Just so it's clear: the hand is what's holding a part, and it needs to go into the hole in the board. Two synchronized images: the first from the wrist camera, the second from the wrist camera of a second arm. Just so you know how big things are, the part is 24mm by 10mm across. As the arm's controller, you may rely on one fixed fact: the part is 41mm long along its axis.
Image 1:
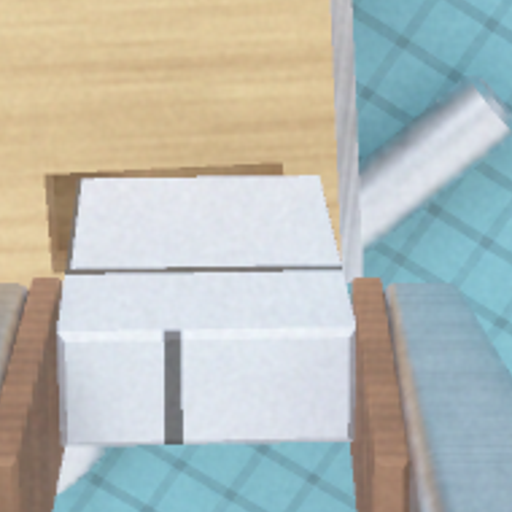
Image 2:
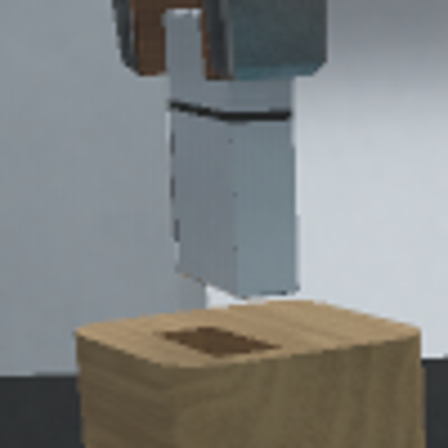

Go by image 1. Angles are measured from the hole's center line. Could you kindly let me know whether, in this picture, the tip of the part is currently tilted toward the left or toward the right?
The tip is tilted toward the left.

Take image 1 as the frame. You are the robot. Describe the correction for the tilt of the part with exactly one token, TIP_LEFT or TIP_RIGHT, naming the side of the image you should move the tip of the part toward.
TIP_RIGHT

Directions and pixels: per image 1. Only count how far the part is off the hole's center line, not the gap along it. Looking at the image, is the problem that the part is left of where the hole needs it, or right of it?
It's right of it.

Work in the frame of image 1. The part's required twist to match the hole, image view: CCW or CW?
CCW

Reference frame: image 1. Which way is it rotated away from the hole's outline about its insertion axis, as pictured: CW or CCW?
CW

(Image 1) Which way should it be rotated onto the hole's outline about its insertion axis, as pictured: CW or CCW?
CCW

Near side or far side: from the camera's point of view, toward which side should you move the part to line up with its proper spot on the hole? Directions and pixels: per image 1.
Far side

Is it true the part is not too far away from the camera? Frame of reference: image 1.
Yes
